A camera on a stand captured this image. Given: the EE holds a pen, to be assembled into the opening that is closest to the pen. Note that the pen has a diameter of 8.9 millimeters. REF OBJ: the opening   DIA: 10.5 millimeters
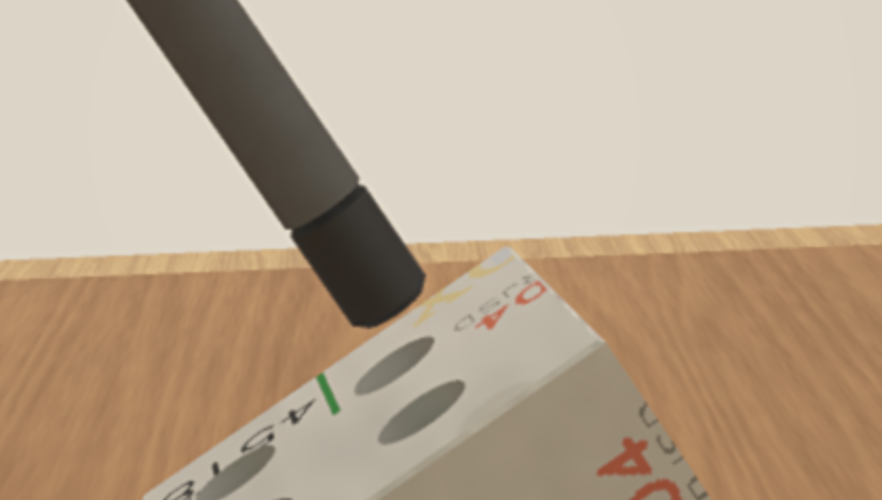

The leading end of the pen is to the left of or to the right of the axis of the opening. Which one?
Right

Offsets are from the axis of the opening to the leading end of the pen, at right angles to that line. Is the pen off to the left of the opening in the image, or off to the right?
It's off to the right.

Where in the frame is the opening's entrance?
(421, 412)

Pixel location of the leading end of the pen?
(393, 307)

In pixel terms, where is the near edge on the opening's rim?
(429, 424)

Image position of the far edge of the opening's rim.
(413, 400)

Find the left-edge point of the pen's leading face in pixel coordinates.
(365, 327)

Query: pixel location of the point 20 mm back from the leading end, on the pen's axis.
(279, 141)

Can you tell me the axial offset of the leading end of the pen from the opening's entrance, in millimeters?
11.1

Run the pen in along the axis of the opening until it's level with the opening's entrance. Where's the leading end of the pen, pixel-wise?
(455, 397)
